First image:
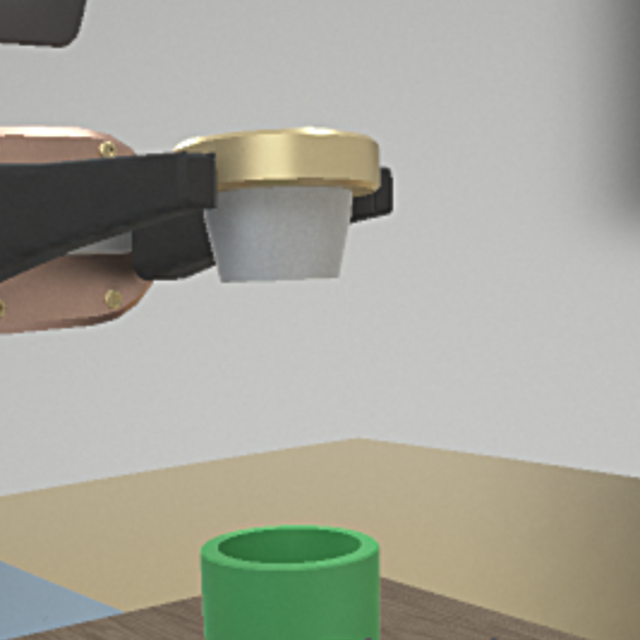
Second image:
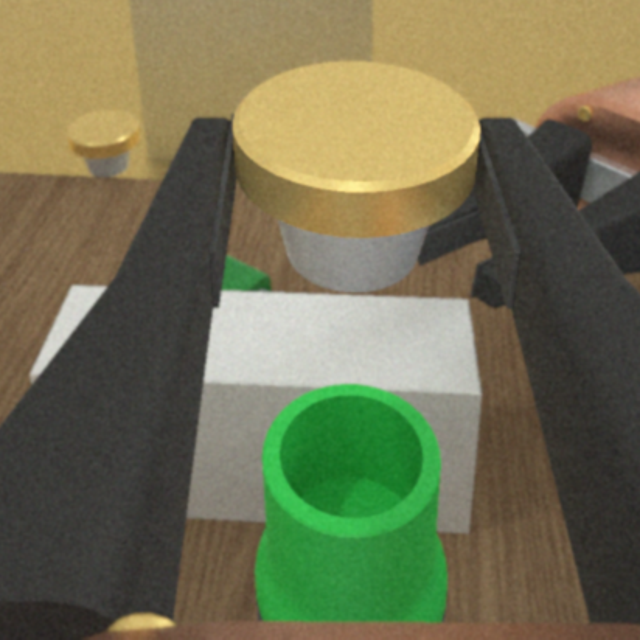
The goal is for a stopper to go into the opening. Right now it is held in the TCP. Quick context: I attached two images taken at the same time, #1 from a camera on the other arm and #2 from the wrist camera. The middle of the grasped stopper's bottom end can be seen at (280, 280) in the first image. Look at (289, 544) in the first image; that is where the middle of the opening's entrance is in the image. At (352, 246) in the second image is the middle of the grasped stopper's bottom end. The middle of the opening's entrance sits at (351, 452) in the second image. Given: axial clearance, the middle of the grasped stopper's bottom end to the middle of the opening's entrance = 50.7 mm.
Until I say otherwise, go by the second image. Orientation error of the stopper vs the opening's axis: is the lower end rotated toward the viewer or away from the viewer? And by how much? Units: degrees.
1° away
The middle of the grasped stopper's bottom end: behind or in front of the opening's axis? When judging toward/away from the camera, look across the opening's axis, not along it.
In front
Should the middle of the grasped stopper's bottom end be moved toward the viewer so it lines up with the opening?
No
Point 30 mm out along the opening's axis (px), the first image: (286, 390)
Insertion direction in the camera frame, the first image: [0.01, 0.97, 0.25]
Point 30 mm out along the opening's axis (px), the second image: (351, 335)
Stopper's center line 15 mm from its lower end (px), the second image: (354, 172)
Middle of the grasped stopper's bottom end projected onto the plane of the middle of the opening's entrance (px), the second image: (351, 456)
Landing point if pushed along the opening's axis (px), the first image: (285, 543)
